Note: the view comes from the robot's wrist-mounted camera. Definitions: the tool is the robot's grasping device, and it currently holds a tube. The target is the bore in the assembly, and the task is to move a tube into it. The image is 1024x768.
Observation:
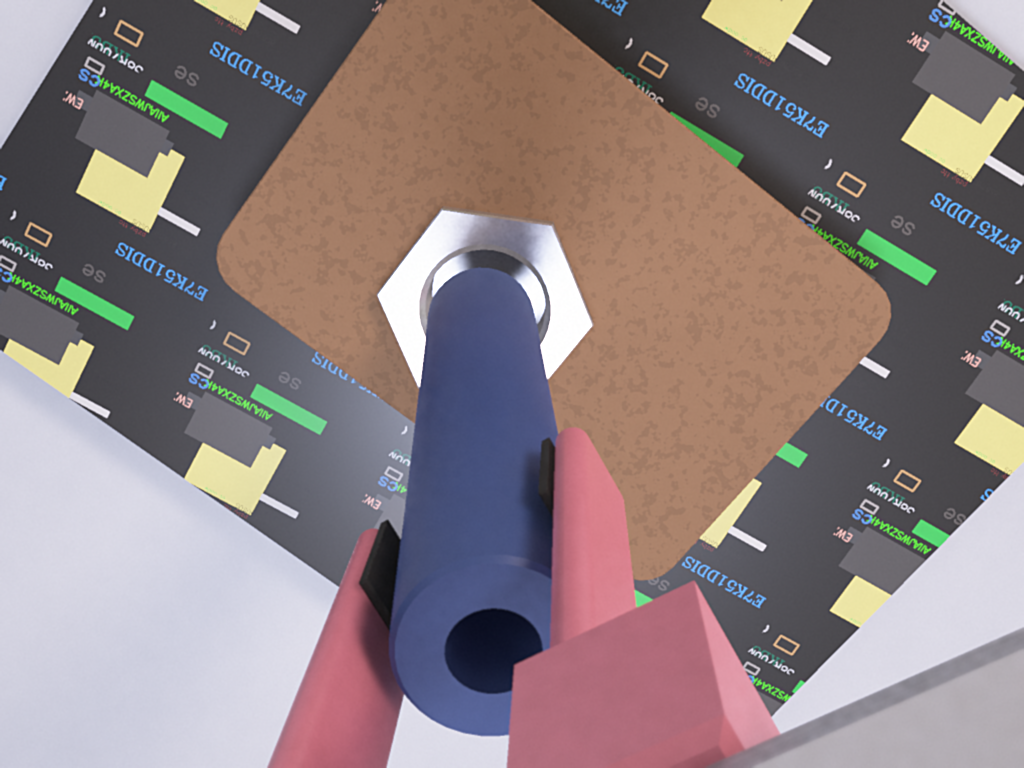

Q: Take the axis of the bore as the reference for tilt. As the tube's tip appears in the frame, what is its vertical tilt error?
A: Tip tilted up

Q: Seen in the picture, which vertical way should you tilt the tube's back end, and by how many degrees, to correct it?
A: Up, 2.0°

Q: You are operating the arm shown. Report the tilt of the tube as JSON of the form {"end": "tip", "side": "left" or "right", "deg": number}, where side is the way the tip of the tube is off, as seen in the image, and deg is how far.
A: {"end": "tip", "side": "left", "deg": 4.5}

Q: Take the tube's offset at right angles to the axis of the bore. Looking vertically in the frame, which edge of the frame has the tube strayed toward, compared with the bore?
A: The top edge

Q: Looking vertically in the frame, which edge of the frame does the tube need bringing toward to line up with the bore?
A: The bottom edge

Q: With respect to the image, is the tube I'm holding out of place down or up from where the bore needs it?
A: up
